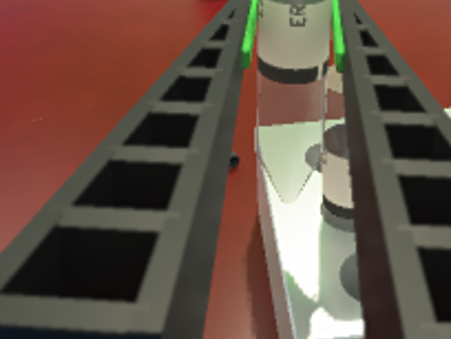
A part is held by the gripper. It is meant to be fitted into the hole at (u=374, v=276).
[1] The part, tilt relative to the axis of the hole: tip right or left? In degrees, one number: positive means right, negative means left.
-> -3
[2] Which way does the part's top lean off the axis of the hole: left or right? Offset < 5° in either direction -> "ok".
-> ok
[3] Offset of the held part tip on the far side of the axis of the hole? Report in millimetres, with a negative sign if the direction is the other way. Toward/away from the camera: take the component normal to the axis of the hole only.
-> 10.7
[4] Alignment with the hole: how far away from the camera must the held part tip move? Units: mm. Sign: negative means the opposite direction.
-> -10.7
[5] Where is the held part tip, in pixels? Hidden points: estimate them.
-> (288, 198)
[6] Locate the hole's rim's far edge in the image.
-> (372, 250)
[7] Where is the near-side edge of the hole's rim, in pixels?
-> (377, 306)
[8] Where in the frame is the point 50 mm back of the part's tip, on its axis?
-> (293, 45)
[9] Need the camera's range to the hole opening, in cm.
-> 19.8 cm
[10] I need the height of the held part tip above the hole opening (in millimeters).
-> 16.6 mm
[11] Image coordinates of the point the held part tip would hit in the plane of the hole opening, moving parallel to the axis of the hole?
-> (289, 243)
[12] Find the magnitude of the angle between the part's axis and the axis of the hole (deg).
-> 3°
